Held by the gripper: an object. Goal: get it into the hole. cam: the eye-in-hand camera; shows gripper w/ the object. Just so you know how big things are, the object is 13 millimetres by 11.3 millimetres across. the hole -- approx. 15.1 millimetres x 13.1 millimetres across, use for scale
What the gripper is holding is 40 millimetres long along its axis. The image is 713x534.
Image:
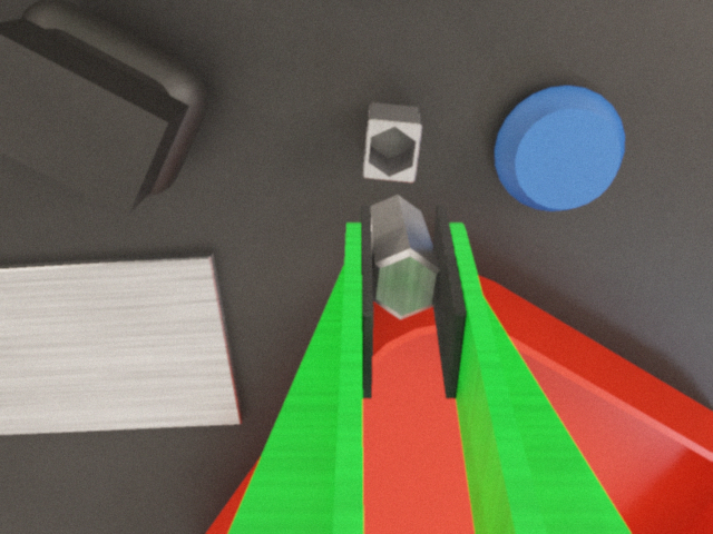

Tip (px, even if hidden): (393, 222)
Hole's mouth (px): (392, 152)
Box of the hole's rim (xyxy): [368, 127, 415, 175]
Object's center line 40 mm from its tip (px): (405, 286)
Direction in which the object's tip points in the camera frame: [0.00, -0.33, 0.94]
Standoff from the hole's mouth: 51.1 mm
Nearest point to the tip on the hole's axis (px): (394, 213)
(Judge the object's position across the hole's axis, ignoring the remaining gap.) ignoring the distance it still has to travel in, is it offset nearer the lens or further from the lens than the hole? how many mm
further from the lens, 2.0 mm
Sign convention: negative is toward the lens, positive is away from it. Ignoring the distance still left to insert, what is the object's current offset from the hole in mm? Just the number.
2.0
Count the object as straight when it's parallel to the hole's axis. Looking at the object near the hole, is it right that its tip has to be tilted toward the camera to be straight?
Yes
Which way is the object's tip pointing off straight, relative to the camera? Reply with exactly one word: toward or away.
away
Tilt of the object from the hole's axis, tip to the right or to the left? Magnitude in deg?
Left, 2°
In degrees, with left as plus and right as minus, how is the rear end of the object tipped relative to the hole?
-2°
